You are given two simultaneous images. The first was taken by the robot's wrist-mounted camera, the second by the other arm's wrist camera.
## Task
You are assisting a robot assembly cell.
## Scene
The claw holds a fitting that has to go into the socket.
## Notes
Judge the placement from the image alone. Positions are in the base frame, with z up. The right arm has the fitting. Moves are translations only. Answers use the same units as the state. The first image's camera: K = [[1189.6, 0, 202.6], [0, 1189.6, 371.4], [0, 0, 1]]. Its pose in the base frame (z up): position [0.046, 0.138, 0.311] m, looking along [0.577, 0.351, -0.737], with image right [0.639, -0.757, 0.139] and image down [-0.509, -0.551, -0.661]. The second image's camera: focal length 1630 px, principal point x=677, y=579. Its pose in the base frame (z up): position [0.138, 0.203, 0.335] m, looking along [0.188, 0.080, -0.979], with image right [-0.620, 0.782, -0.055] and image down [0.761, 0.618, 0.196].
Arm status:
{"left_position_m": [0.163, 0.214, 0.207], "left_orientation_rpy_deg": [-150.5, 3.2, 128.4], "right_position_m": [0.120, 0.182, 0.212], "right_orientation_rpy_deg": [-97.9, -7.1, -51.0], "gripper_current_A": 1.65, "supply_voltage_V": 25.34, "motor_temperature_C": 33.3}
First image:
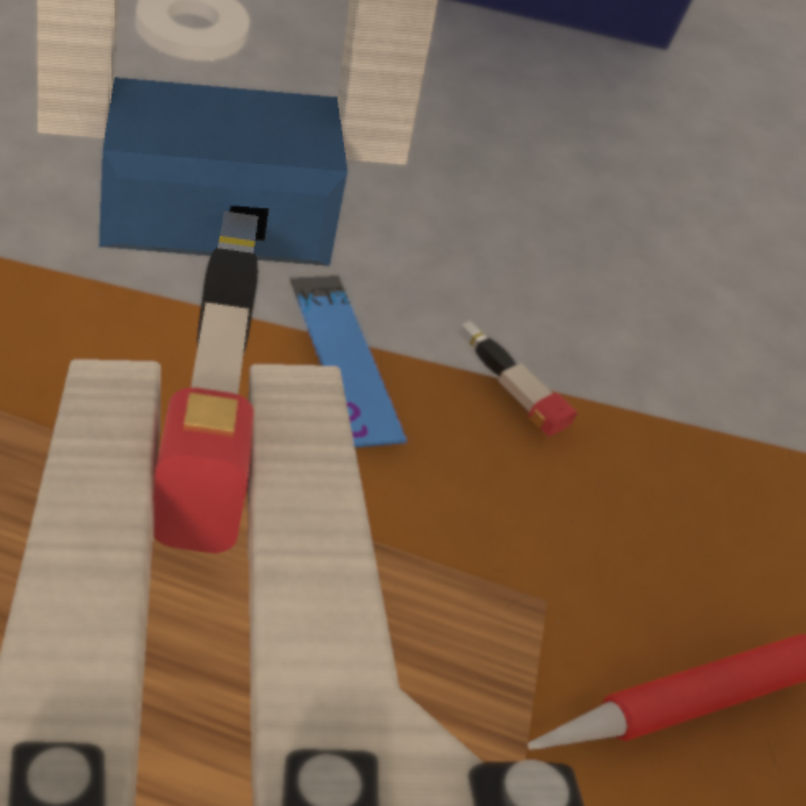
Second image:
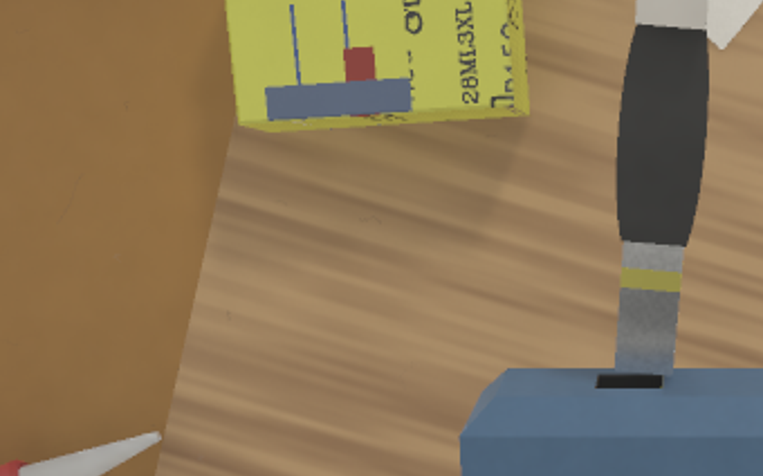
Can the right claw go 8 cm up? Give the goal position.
[0.120, 0.182, 0.292]

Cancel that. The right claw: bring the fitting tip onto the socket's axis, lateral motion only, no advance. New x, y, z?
[0.121, 0.181, 0.212]

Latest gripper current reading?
1.65 A
